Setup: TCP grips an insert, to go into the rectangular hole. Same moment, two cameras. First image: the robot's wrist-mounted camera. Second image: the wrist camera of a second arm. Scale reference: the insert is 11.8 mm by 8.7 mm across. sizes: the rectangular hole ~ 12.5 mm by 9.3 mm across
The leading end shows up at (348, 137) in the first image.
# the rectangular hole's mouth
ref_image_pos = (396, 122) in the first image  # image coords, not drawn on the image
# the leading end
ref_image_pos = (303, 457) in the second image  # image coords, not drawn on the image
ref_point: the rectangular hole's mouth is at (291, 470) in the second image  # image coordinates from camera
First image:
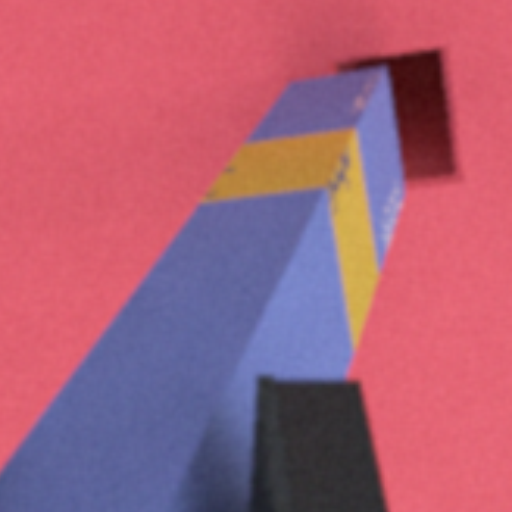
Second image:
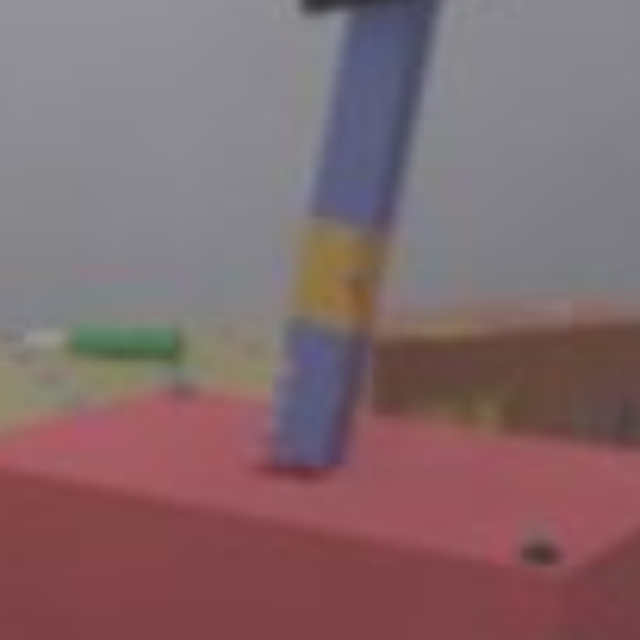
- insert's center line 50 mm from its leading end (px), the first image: (252, 326)
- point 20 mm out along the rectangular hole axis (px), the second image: (293, 353)
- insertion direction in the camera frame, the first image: [0.20, -0.45, 0.87]
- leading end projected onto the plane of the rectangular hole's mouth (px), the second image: (303, 465)
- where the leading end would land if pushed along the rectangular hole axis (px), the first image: (348, 131)
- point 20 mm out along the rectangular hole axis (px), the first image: (400, 213)

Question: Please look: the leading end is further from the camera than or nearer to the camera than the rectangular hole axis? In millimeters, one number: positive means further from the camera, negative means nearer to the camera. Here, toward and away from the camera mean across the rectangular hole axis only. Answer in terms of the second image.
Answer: 3.9
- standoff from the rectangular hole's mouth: 1.4 mm

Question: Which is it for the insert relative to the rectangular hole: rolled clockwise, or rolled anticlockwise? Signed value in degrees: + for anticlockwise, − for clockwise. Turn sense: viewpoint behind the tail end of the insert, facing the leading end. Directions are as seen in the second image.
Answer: 1.5

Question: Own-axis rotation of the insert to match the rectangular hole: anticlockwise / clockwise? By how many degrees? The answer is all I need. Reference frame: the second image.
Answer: clockwise, 1.5°
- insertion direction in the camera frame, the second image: [-0.01, 0.99, 0.12]

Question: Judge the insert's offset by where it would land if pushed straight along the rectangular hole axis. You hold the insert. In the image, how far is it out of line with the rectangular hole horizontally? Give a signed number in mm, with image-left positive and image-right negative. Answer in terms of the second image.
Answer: -2.1 mm

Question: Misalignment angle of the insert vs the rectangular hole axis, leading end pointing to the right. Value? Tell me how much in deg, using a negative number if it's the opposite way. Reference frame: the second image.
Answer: -10.2

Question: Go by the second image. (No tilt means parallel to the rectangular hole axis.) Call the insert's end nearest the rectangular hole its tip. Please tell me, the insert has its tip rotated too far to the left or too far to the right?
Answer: Too far to the left.
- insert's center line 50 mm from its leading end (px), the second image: (361, 169)
